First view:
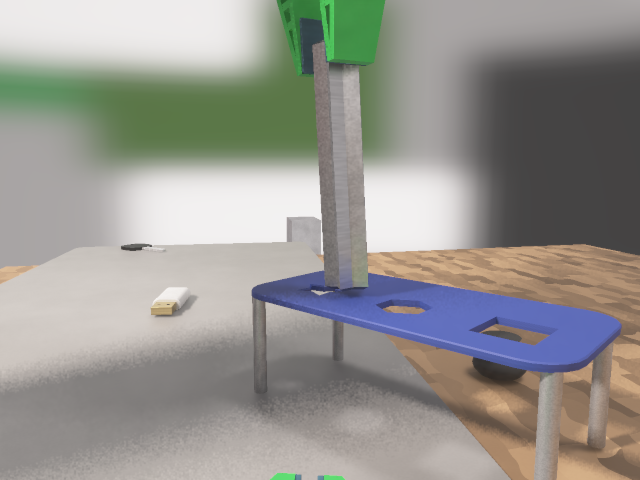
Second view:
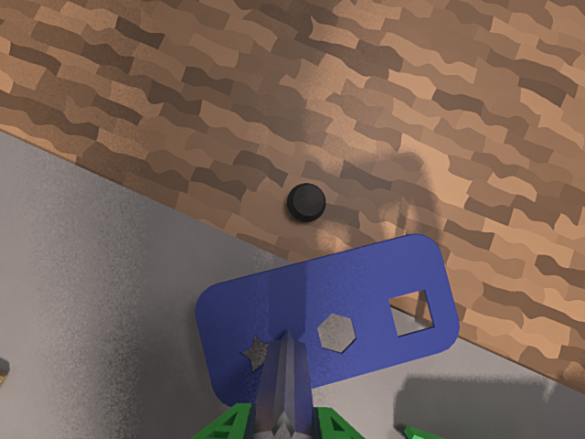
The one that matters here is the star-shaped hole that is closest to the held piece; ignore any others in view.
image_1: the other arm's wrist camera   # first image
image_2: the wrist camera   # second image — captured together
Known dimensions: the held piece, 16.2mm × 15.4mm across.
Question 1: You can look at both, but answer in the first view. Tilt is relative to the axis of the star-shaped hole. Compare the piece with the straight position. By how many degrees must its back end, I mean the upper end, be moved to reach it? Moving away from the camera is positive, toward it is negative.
-3°
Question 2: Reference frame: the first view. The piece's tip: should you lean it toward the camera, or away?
away
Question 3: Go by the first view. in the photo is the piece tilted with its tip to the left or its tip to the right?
right
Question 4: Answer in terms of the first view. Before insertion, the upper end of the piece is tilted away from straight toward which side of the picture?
Left
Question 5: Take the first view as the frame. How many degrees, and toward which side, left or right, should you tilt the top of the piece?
3 degrees, right
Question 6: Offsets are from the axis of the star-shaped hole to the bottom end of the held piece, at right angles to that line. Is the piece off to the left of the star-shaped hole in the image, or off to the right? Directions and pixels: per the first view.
It's off to the right.
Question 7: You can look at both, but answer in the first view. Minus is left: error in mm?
9.7 mm
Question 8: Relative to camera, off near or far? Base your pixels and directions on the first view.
Near
